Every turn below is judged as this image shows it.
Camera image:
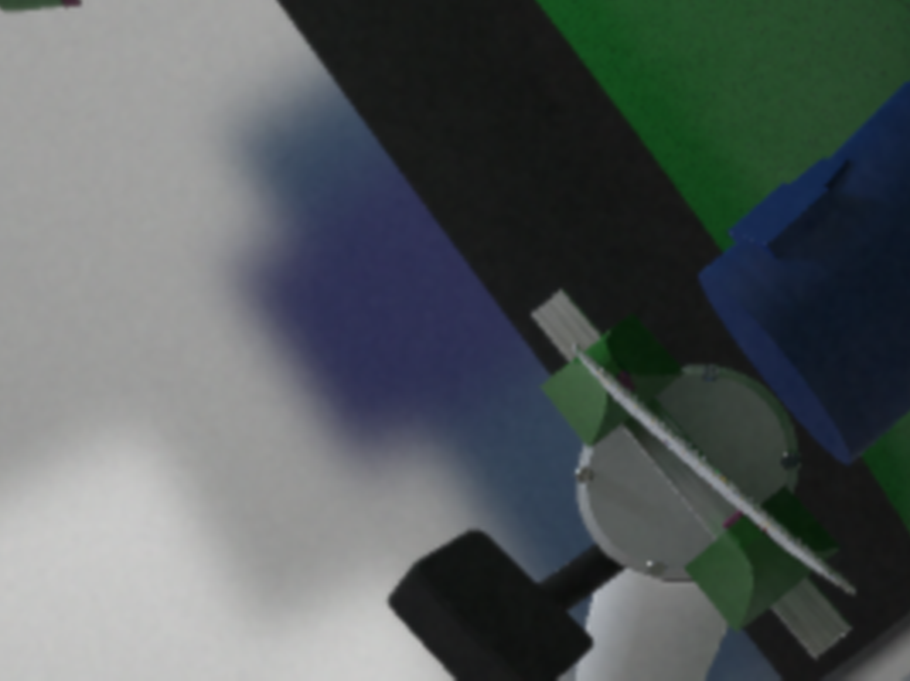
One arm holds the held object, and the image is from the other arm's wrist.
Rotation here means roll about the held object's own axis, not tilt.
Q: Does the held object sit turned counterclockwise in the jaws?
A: Yes
